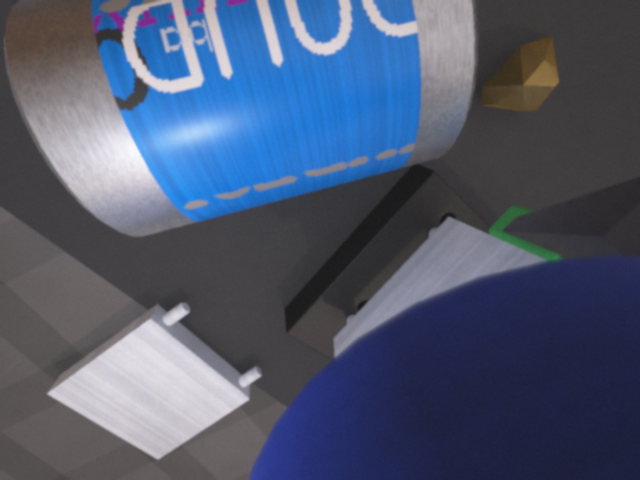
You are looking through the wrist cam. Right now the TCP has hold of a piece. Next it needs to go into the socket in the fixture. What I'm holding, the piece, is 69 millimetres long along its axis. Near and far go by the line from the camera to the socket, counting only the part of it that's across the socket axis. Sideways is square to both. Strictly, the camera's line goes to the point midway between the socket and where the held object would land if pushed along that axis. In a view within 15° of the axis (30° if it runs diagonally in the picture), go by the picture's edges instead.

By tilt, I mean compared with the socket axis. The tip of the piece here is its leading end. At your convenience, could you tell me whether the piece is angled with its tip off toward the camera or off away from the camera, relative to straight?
Away

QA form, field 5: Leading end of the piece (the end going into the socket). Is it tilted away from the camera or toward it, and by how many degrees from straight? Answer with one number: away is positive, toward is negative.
13°

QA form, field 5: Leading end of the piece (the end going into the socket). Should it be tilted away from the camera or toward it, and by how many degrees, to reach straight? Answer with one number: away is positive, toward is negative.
-13°

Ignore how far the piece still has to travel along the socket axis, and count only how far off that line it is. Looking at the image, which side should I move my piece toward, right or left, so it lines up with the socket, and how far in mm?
Right, 6.9 mm

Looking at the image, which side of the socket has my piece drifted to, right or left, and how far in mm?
Left, 6.9 mm
